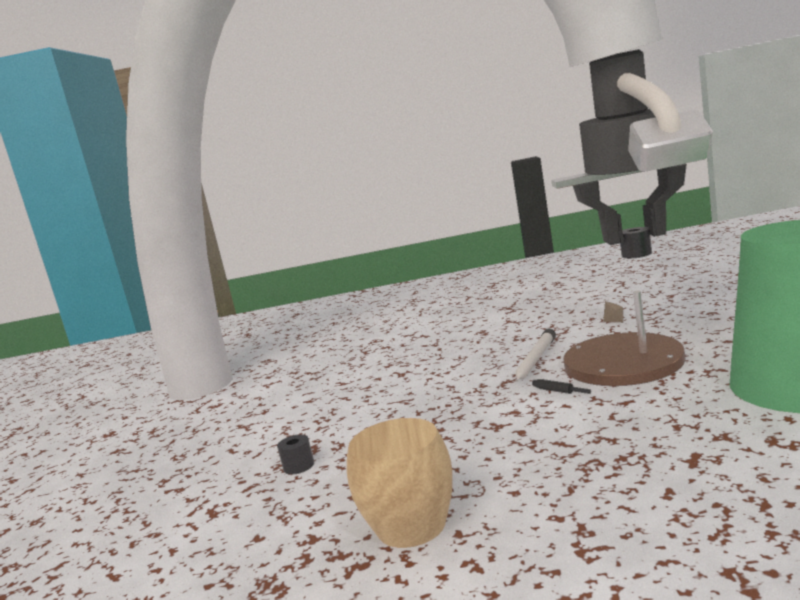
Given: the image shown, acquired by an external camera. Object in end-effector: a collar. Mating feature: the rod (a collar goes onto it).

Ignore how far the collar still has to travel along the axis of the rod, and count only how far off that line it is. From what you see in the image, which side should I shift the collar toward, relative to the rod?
The left
